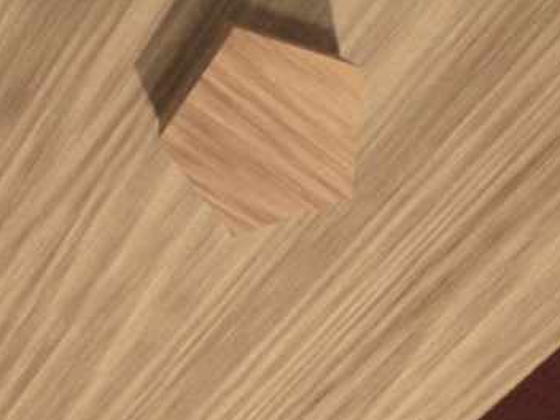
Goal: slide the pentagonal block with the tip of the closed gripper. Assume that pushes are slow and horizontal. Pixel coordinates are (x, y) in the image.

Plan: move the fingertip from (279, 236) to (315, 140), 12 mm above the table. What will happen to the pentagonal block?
It slides, and turns counterclockwise by about 25° (seen from above).
